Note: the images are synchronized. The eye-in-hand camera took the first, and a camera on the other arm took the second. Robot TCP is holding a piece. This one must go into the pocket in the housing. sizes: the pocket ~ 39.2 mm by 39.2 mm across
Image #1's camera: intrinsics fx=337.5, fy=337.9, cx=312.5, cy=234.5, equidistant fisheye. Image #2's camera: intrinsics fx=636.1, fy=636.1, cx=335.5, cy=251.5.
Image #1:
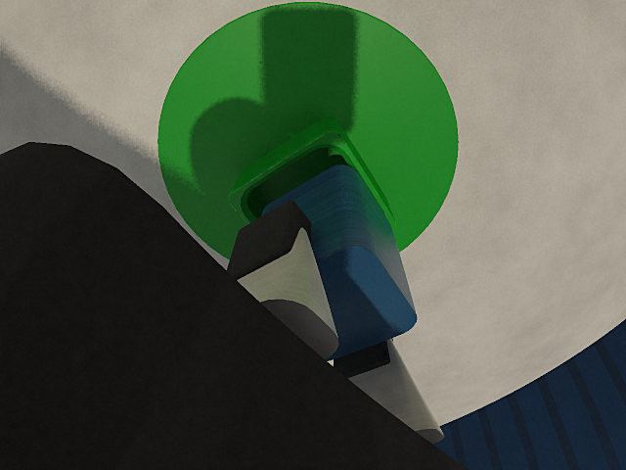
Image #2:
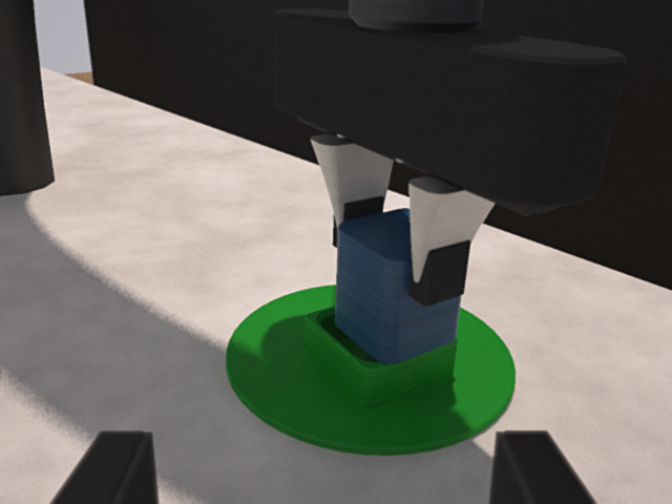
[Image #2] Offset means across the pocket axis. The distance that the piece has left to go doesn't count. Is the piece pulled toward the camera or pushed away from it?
pulled
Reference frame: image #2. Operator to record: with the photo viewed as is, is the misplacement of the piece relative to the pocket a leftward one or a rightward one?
Rightward
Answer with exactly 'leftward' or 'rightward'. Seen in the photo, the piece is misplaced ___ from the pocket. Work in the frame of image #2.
rightward
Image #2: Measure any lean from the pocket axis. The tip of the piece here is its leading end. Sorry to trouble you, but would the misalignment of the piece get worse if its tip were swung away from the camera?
Yes
